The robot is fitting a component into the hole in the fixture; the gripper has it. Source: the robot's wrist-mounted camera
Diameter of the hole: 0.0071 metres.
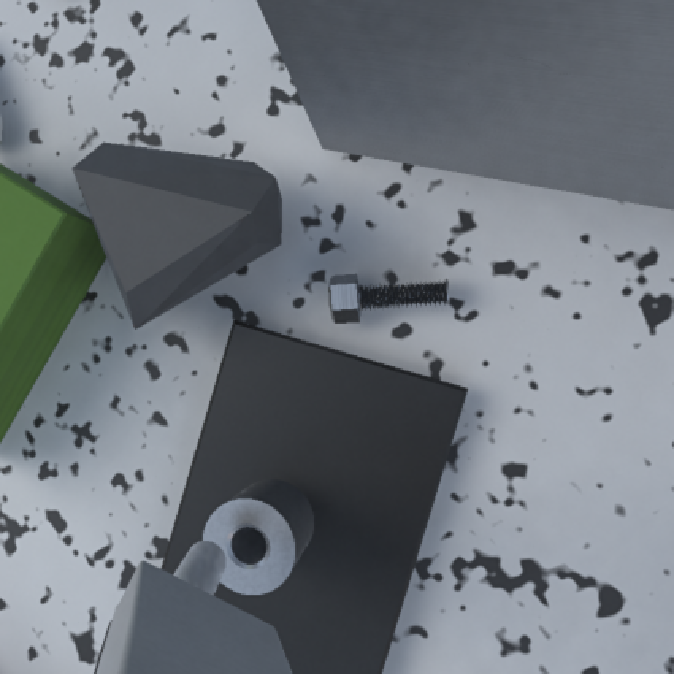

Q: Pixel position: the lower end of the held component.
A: (206, 560)
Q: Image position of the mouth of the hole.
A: (247, 546)
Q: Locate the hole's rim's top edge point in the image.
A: (247, 527)
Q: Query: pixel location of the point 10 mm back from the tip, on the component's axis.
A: (196, 579)
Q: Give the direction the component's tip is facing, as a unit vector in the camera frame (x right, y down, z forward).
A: [0.22, 0.03, 0.97]
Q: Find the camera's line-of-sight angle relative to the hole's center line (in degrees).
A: 18 degrees
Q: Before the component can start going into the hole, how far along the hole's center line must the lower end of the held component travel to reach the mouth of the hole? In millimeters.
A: 16.3 mm
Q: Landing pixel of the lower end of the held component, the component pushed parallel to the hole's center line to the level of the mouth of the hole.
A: (229, 539)
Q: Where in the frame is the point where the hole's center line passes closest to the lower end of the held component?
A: (227, 568)
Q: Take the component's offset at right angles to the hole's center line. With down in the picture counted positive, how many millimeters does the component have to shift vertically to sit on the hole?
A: 1.0 mm
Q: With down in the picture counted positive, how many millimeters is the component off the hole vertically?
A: -1.0 mm
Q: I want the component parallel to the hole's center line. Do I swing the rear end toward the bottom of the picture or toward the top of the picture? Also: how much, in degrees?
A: up, 2 degrees
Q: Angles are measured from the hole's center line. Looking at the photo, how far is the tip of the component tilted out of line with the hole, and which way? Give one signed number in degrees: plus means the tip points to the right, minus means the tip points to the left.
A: -7°
